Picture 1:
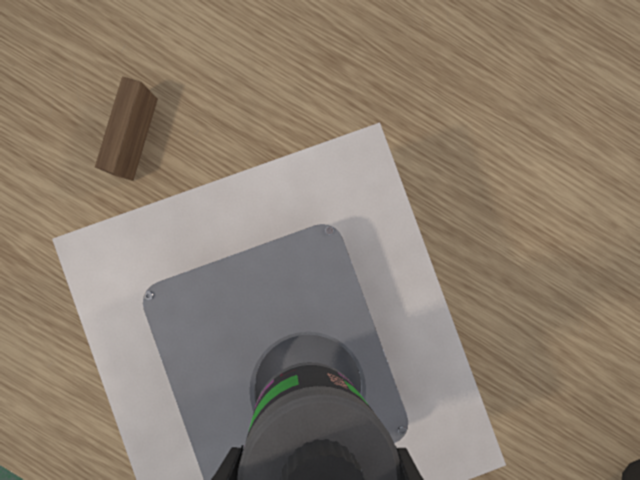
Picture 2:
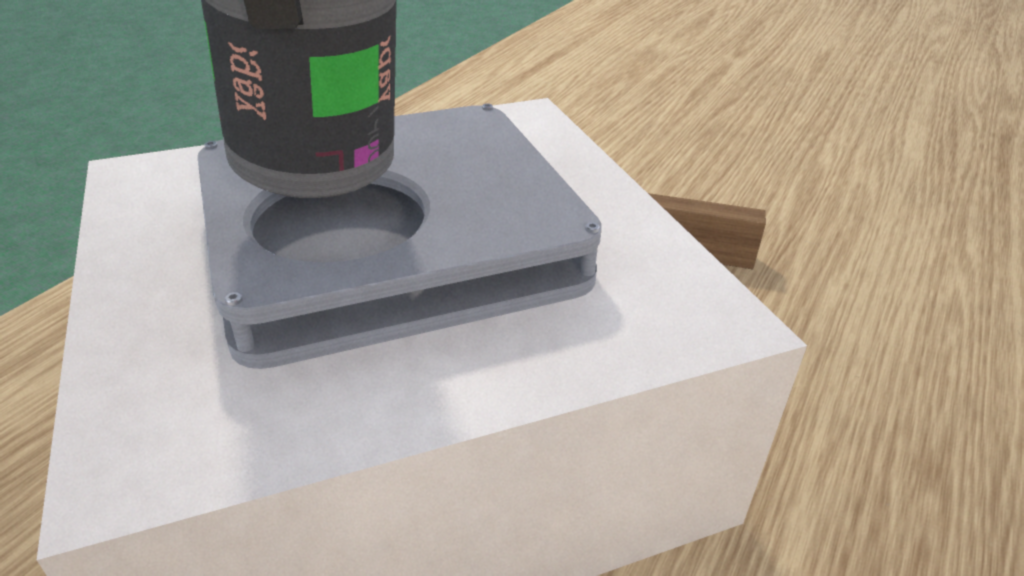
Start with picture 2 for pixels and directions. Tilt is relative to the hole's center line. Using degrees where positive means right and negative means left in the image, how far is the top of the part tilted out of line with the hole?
4°

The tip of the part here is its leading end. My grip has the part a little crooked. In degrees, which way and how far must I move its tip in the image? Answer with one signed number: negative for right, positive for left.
-4°

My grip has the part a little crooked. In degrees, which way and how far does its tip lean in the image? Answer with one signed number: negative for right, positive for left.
4°

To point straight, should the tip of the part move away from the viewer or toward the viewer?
toward

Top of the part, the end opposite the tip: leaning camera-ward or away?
Camera-ward

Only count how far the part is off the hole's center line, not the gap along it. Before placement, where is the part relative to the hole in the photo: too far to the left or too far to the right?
It's too far to the left.

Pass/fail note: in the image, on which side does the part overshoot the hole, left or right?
Left
